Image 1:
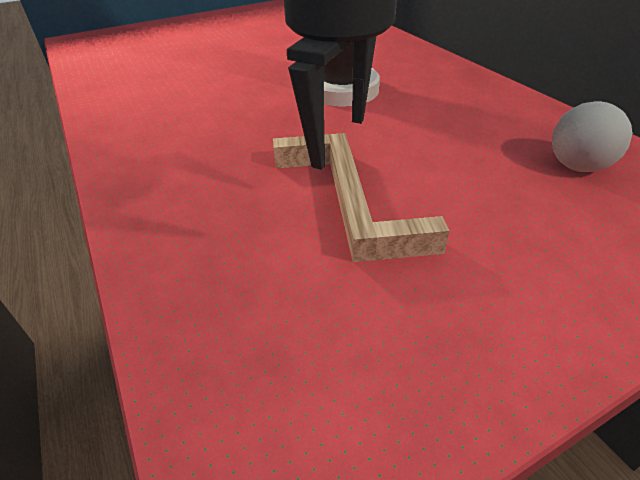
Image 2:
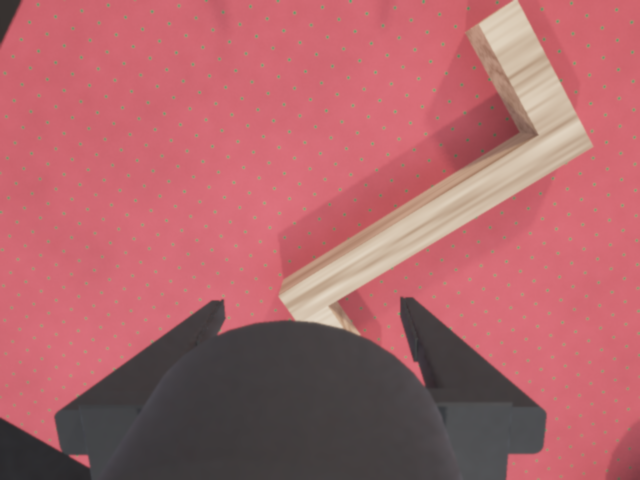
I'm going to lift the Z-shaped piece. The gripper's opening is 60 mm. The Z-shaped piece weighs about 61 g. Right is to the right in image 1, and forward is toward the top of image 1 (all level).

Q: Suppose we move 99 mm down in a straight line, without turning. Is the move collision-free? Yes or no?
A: No
